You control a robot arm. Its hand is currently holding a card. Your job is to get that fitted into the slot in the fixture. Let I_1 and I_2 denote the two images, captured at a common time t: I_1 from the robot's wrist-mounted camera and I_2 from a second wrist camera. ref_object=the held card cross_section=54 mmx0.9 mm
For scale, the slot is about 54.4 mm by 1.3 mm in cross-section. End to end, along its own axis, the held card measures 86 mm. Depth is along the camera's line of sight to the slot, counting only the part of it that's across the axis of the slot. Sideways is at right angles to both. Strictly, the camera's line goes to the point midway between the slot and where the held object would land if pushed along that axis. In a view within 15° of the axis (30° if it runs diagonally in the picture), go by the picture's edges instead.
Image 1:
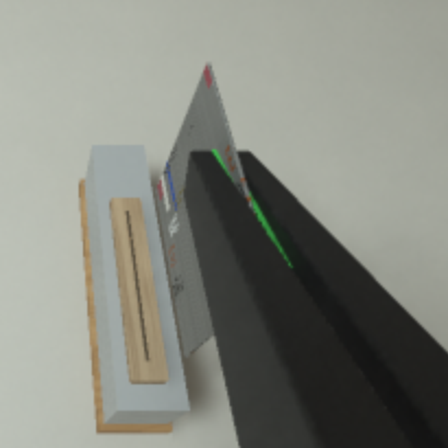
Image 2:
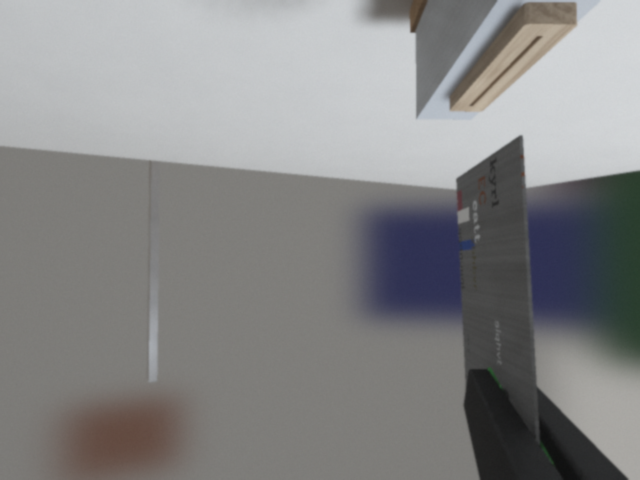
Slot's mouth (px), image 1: (136, 279)
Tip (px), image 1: (169, 266)
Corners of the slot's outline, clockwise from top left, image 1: (126, 213), (129, 213), (149, 357), (145, 357)
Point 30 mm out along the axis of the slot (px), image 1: (150, 252)
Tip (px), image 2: (483, 160)
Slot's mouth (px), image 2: (498, 78)
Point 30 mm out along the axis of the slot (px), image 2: (499, 170)
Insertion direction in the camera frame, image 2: [0.00, -1.00, 0.03]
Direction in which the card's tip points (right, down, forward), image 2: [-0.03, -1.00, 0.06]
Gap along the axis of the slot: 27.6 mm
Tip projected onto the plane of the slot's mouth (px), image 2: (482, 73)
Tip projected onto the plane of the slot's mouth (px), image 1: (155, 289)

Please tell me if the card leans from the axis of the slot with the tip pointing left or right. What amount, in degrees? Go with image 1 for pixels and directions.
0.3° right

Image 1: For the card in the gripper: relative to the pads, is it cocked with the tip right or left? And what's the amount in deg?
1.6° right

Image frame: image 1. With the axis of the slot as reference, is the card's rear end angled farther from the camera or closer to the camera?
Closer

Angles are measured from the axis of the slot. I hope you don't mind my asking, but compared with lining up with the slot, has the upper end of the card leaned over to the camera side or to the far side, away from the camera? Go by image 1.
Camera side
